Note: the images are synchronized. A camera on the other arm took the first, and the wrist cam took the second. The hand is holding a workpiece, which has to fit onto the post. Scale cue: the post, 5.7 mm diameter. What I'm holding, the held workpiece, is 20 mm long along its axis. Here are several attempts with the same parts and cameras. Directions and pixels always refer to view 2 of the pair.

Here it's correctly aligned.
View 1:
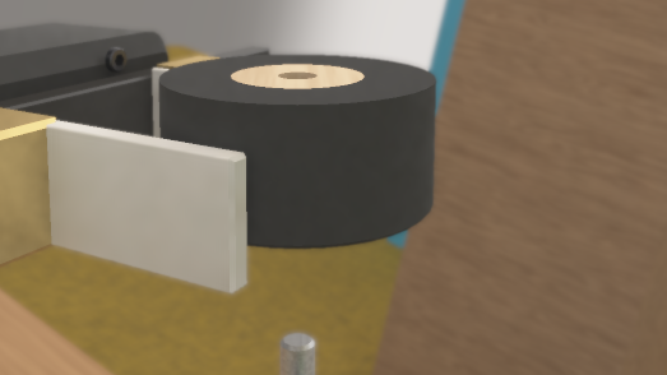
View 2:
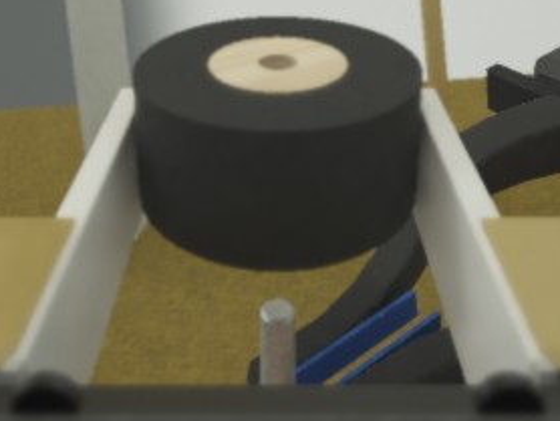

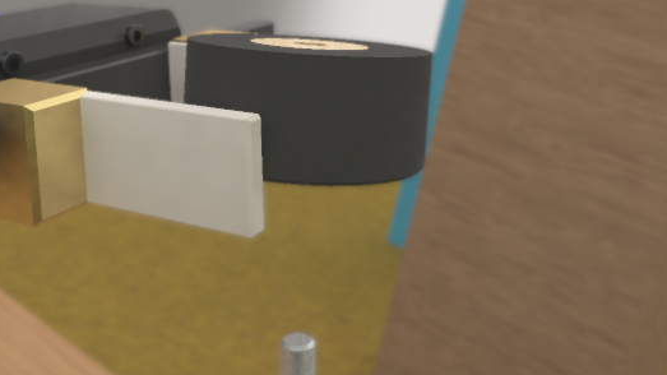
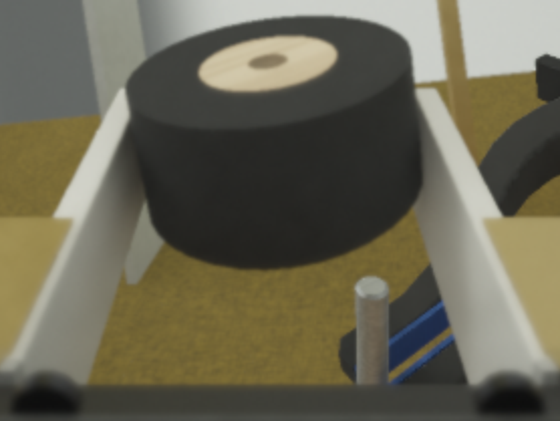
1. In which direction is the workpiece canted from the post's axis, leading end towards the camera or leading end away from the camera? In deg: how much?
0.5° towards
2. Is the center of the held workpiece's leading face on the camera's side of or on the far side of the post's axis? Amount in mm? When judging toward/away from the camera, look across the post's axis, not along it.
8.6 mm to the camera's side
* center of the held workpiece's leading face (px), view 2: (285, 182)
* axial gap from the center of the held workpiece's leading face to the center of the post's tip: 25.3 mm

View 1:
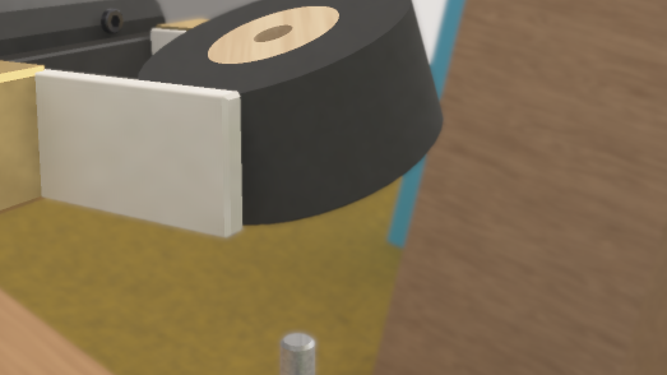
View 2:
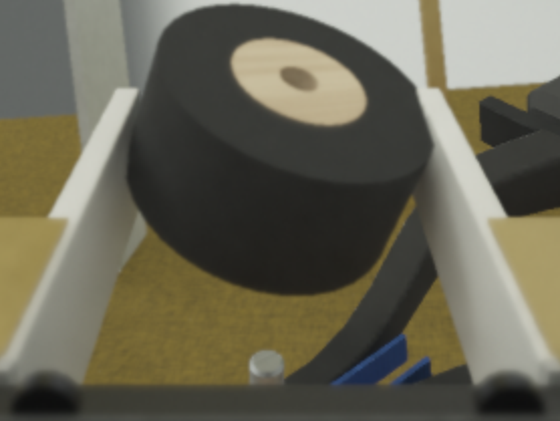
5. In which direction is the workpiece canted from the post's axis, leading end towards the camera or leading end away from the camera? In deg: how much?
9.5° away
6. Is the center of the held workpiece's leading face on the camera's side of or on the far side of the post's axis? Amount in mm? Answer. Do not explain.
1.8 mm to the far side
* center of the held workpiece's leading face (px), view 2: (258, 183)
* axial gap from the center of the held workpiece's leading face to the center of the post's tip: 31.1 mm
